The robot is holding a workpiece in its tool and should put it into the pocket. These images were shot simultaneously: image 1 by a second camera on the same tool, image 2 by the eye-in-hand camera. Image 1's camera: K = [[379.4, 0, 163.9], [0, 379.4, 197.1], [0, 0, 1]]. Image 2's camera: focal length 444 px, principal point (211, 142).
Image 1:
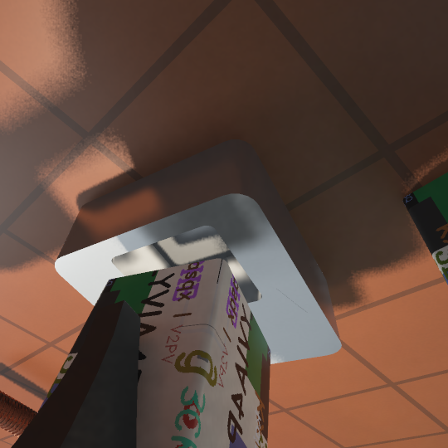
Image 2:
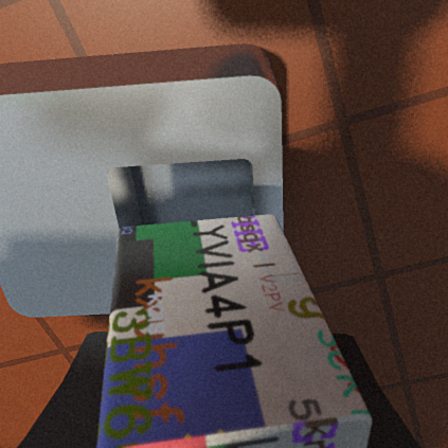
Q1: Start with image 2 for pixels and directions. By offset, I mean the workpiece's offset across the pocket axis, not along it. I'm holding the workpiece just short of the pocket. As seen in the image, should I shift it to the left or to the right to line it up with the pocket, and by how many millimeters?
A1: To the left, 3.3 mm
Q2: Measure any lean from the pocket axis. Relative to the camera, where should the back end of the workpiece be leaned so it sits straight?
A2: Away from the camera
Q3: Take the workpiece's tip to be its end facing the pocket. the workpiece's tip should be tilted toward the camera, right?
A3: yes
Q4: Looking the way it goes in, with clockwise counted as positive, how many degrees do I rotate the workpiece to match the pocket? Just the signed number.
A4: -5
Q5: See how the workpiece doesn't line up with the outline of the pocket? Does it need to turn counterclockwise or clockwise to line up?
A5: counterclockwise
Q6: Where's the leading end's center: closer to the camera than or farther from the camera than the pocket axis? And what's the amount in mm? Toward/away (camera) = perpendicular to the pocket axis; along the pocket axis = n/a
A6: farther, 2.7 mm
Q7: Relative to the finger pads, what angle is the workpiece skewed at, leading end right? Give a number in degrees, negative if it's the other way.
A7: -9
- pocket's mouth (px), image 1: (187, 279)
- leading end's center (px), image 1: (188, 315)
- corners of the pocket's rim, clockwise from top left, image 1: (108, 259), (210, 223), (264, 299), (169, 321)
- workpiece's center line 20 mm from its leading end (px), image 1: (161, 419)
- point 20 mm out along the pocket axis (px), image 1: (176, 365)
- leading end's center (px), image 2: (200, 282)
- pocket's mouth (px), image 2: (186, 222)
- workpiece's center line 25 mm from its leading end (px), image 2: (224, 432)
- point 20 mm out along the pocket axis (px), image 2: (177, 307)
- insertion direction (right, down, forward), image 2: [0.02, -0.46, 0.89]
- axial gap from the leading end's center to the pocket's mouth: 12.0 mm
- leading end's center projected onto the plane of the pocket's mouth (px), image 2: (202, 235)
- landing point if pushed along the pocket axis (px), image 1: (193, 267)
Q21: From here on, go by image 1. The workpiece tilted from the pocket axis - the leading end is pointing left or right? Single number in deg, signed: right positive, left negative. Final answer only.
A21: 7
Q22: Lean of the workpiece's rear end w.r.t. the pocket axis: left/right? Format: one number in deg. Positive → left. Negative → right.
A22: 7
